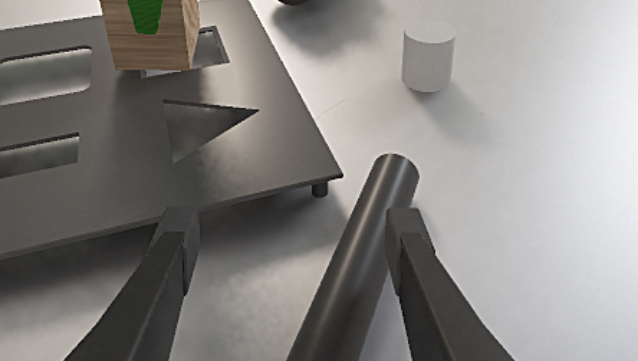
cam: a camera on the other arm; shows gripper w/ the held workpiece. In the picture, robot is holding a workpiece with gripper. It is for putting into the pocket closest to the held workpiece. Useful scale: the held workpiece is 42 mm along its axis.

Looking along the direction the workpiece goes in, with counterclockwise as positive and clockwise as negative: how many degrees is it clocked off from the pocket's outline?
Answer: -17°
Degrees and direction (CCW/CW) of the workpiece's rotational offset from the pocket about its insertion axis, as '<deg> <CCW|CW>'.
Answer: 17 CW
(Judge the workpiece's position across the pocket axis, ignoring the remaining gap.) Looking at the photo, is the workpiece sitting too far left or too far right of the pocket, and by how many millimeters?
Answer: Too far left, 8.0 mm
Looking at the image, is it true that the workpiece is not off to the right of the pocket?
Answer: Yes
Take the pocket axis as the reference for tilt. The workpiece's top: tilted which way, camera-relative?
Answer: Toward the camera.
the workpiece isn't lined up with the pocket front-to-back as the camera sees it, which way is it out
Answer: forward, toward the camera
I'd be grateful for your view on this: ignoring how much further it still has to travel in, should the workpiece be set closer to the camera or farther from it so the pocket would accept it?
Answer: farther
